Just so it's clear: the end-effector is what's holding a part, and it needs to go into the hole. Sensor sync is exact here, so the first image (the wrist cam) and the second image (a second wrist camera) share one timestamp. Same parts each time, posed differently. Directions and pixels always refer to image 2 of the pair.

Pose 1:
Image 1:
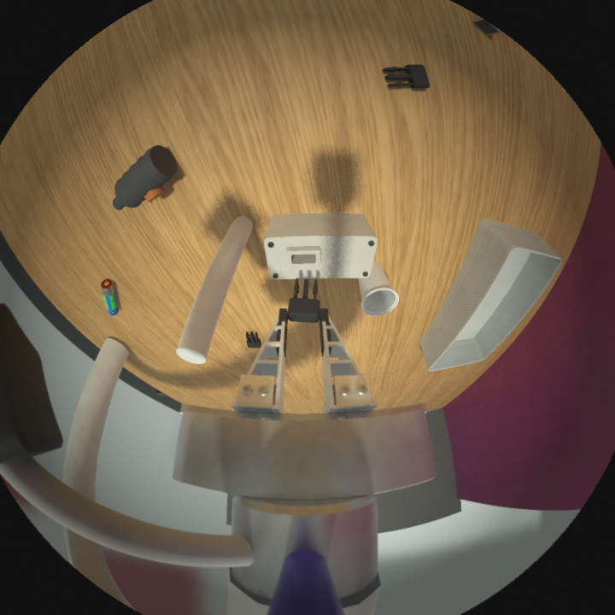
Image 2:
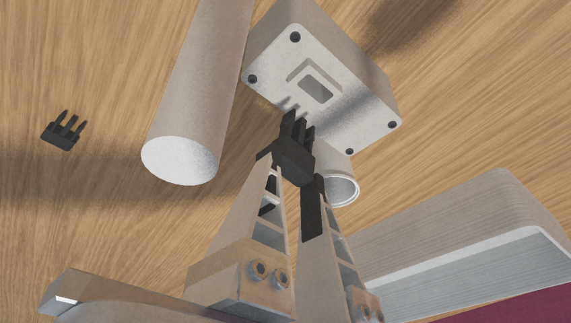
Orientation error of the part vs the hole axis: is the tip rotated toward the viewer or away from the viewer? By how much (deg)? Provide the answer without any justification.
Toward, 0.1°
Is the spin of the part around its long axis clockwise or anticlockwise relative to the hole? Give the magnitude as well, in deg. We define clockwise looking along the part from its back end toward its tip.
Clockwise, 2.1°
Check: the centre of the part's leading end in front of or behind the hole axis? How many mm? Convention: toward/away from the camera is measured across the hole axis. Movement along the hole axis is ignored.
Behind, 10.4 mm
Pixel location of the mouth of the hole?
(315, 89)

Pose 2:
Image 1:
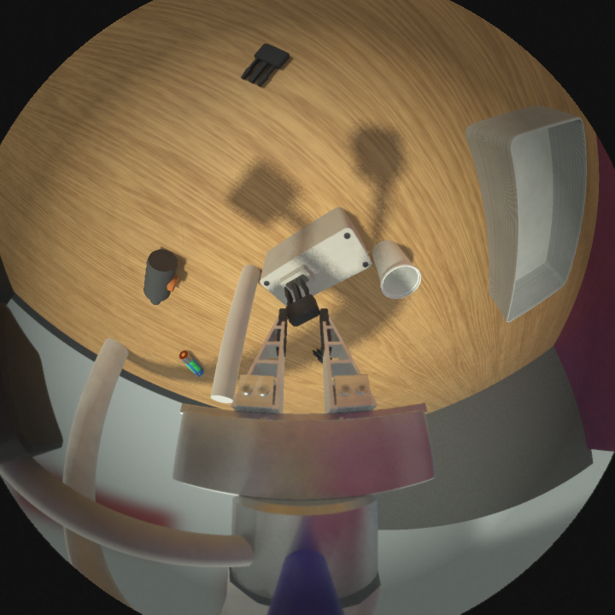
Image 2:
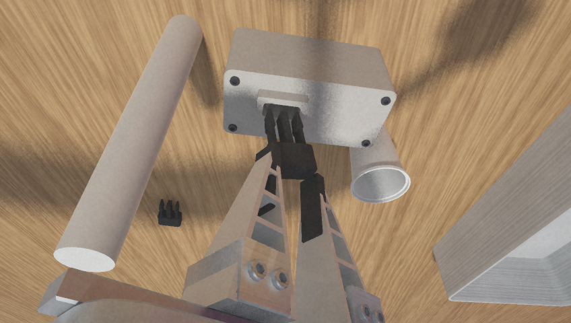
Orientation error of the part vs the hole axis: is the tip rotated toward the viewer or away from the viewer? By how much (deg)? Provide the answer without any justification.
Toward, 8.8°
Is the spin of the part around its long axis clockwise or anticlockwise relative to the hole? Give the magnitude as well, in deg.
Clockwise, 8.7°
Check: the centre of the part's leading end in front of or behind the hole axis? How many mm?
In front, 2.6 mm
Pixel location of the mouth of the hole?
(281, 111)

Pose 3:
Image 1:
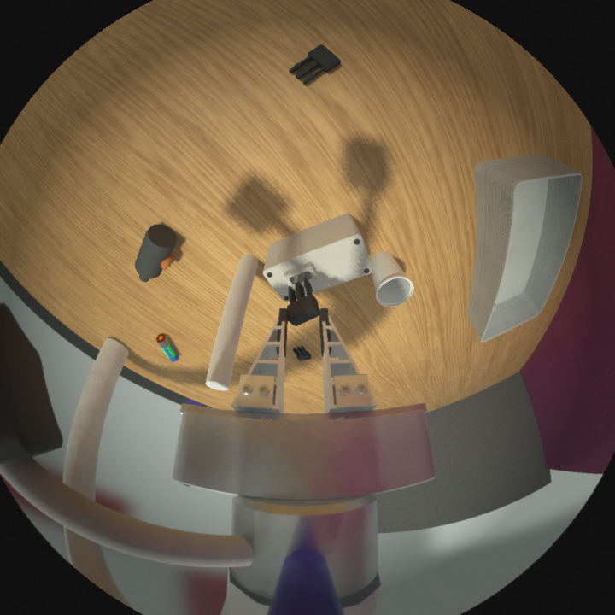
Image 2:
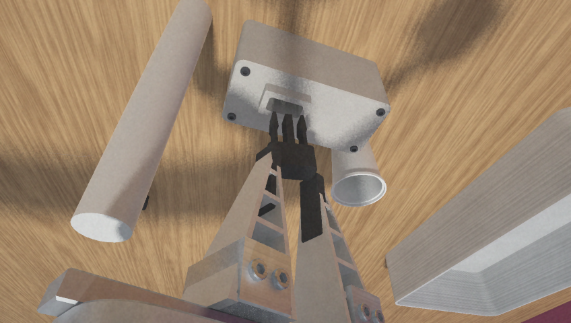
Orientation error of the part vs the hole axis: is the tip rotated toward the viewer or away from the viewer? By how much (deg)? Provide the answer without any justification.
Toward, 4.2°
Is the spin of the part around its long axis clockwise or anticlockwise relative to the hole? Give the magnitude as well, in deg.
Anticlockwise, 5.6°
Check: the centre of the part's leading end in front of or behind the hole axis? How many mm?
In front, 2.7 mm
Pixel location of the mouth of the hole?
(284, 108)

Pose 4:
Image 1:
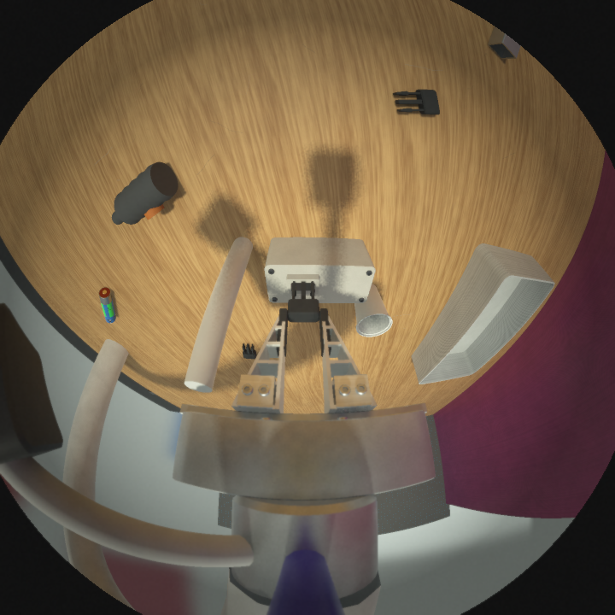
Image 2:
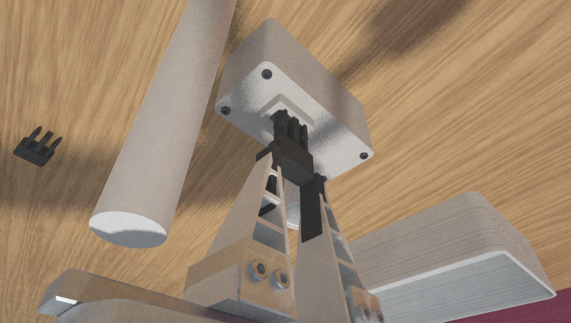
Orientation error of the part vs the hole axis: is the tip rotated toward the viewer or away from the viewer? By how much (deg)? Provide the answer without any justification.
Toward, 0.1°
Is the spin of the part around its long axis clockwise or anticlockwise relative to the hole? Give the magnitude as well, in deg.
Anticlockwise, 0.3°
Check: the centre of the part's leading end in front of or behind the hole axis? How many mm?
In front, 1.5 mm
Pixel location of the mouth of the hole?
(287, 123)

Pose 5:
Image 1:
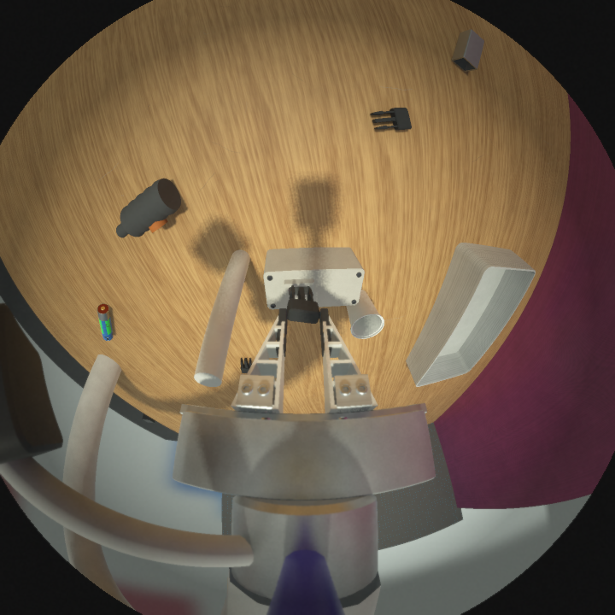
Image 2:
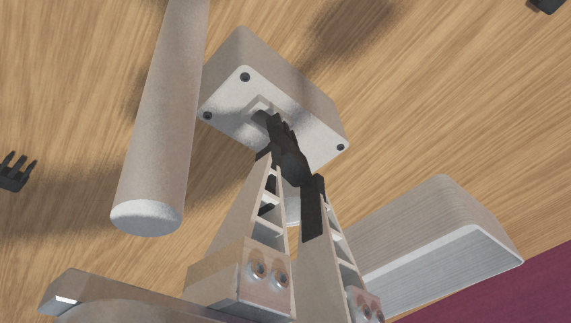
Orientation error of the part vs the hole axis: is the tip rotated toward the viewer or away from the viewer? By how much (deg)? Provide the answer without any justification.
Away, 3.2°
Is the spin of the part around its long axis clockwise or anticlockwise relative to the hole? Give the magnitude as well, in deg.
Clockwise, 13.2°
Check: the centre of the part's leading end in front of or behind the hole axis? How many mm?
In front, 4.9 mm
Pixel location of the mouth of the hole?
(267, 122)
